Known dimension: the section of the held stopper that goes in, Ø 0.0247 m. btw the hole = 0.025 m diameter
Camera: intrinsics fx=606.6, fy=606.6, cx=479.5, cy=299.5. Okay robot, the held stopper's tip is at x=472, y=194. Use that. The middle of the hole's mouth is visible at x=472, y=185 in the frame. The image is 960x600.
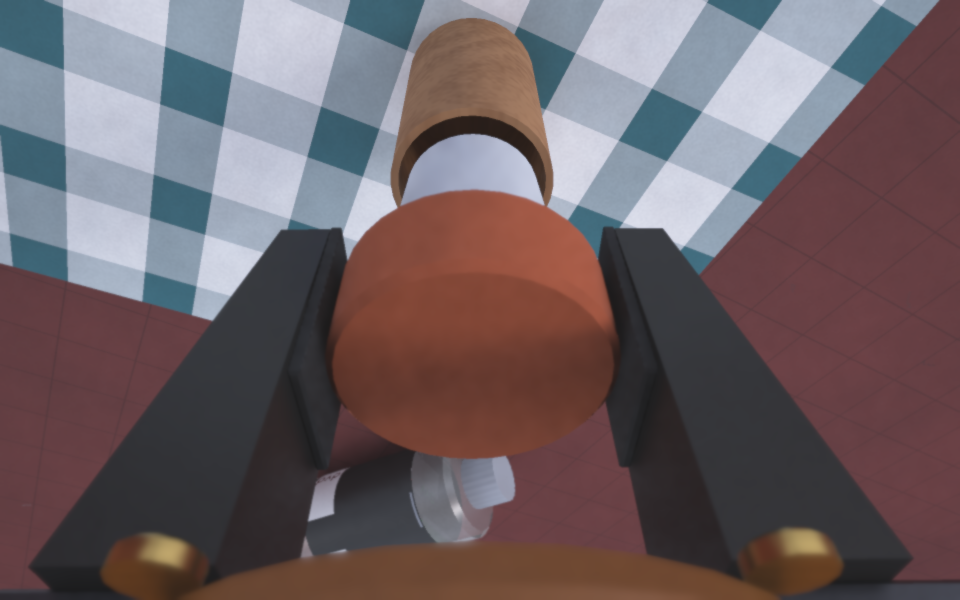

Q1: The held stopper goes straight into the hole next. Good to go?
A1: Yes. It's lined up and straight, so slide it straight in.
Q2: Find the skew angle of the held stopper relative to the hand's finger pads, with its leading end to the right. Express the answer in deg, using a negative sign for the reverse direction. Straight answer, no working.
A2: 0
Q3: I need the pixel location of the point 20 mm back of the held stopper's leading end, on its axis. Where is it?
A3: x=472, y=270
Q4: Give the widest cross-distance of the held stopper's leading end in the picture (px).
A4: 130
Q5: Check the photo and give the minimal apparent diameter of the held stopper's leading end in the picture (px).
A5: 111
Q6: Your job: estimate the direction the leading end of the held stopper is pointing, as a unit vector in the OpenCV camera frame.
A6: [-0.01, -0.67, 0.74]
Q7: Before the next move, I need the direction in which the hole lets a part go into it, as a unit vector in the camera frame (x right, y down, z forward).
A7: [-0.01, -0.67, 0.74]
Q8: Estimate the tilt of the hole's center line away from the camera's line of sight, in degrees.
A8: 31
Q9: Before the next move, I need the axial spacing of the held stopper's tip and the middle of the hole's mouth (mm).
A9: 2.7
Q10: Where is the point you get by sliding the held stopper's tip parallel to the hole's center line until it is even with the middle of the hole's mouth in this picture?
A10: x=472, y=185
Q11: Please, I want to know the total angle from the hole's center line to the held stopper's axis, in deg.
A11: 0
